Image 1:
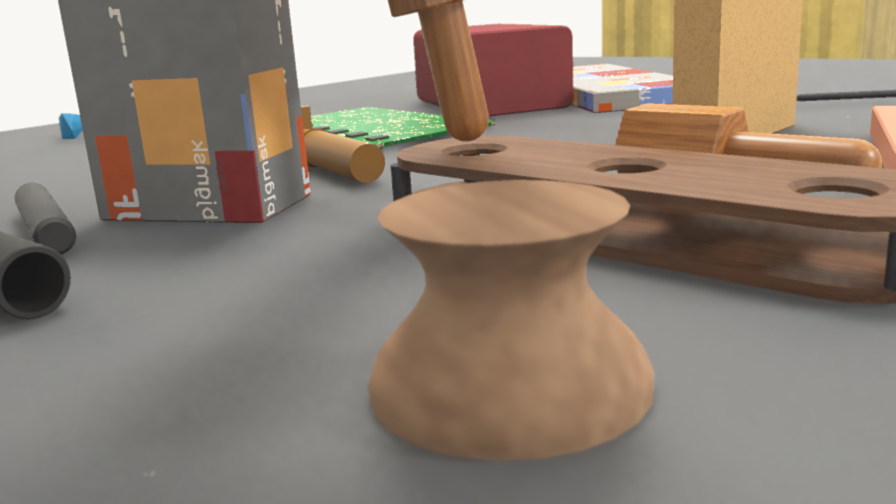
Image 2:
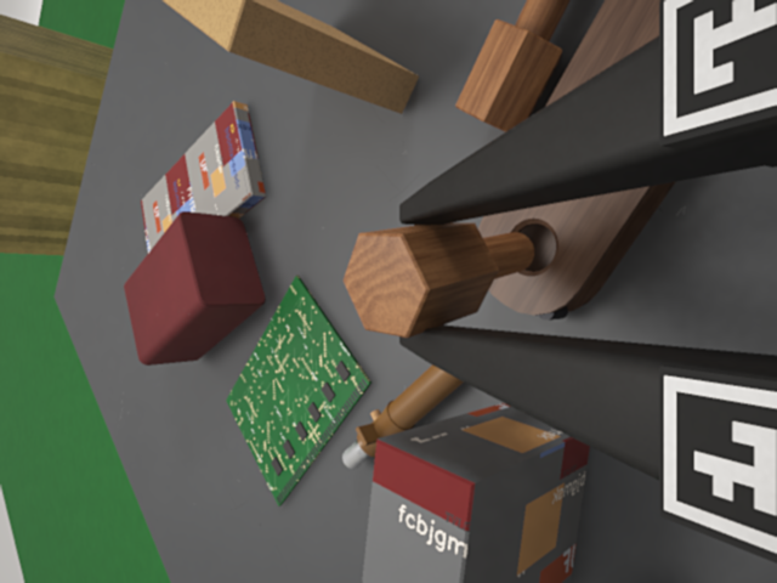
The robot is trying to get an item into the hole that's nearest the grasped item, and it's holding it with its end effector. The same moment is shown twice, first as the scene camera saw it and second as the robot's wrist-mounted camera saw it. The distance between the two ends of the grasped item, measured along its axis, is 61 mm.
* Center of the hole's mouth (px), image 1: [474, 149]
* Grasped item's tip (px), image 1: [471, 140]
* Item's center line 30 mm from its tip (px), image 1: [443, 22]
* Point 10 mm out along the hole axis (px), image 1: [472, 110]
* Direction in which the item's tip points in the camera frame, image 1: [0.23, 0.94, 0.27]
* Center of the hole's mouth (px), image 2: [531, 247]
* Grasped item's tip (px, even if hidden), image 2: [523, 250]
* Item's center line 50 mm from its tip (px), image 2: [414, 276]
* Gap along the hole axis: 2.1 mm
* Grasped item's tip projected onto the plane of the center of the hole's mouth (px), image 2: [526, 250]
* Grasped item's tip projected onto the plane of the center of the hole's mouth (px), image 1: [471, 148]

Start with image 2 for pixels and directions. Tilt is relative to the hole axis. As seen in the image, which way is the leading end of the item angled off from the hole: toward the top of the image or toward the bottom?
top

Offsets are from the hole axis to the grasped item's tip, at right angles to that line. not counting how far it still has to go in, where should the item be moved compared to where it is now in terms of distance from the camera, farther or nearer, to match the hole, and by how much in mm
nearer, 1.3 mm

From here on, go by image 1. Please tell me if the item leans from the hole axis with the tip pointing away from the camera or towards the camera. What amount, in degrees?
Towards, 1°

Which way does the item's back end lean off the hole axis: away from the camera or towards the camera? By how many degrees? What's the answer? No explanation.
Away, 1°
